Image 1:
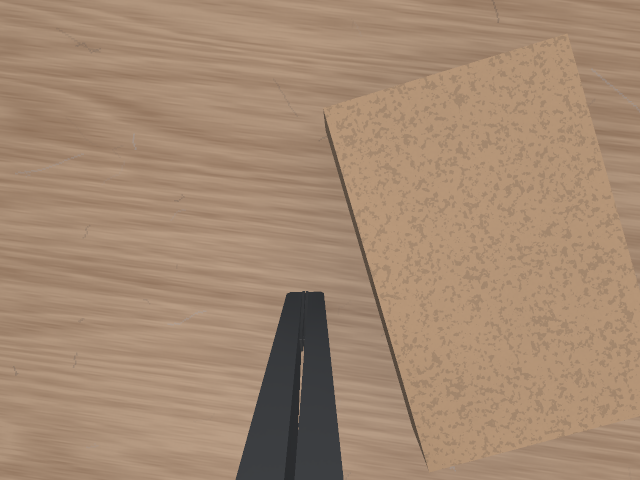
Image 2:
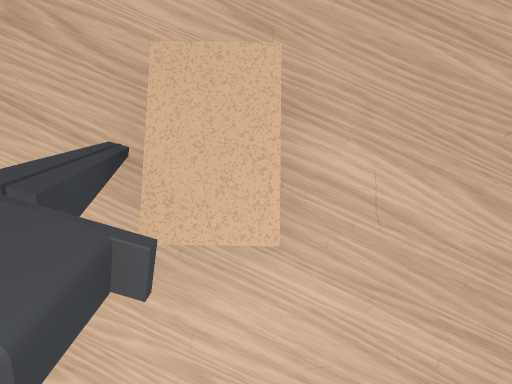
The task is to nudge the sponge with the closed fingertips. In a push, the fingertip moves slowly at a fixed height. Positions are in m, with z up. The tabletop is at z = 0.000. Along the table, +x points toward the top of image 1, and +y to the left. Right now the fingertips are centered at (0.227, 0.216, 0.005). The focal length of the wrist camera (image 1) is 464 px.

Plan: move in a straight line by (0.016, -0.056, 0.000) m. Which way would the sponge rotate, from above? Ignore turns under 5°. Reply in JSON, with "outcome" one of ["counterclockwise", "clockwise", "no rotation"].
{"outcome": "no rotation"}
